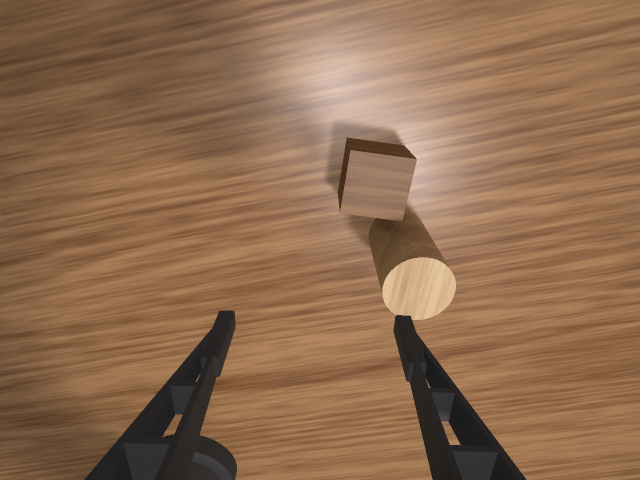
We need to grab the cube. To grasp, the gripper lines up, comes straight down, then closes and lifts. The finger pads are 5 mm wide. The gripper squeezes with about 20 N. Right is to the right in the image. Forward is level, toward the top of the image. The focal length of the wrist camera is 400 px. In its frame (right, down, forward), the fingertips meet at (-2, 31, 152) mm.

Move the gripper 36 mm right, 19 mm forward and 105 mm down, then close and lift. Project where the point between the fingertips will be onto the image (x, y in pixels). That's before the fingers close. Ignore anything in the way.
(378, 189)

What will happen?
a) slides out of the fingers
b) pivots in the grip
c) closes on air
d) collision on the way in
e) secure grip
e

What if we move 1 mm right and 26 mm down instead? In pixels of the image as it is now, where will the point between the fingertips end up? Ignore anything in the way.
(318, 285)

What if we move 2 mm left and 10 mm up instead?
(308, 337)

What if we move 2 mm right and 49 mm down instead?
(320, 261)

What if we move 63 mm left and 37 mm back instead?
(165, 394)

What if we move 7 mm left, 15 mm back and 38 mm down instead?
(301, 299)

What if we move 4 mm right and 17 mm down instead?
(325, 296)

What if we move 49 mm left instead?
(184, 320)

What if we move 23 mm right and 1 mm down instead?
(375, 319)
